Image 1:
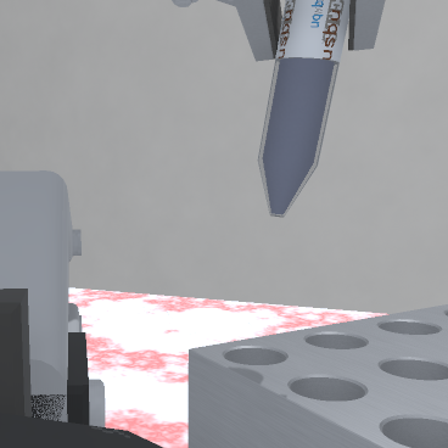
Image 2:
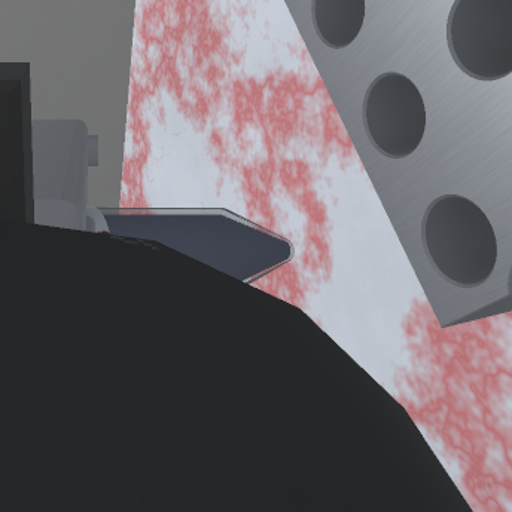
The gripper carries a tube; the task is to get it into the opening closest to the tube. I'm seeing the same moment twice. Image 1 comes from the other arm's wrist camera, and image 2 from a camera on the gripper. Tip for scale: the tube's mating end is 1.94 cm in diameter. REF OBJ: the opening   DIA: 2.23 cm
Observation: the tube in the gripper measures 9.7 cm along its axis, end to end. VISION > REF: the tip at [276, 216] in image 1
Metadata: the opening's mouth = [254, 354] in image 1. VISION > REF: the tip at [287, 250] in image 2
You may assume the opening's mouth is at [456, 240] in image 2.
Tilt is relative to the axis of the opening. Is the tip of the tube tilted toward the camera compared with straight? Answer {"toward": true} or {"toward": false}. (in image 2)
{"toward": false}
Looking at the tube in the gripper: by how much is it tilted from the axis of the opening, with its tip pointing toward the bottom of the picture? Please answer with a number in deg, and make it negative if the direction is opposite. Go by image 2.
7
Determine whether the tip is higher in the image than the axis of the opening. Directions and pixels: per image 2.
yes
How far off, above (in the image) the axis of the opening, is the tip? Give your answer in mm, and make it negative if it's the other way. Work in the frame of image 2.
5
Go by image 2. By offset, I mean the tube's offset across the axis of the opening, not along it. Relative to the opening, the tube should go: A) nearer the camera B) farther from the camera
B
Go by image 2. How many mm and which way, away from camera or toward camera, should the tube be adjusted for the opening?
2 mm away from the camera.
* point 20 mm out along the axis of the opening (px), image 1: [256, 302]
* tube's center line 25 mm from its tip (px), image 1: [291, 139]
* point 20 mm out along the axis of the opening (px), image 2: [394, 253]
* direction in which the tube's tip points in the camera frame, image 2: [0.93, 0.03, 0.38]
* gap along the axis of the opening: 51 mm
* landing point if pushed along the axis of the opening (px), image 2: [455, 219]
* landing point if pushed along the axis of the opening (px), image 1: [270, 355]
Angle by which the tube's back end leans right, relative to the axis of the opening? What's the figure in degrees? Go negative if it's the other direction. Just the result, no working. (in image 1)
8
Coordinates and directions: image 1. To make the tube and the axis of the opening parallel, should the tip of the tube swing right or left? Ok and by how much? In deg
right, 8°
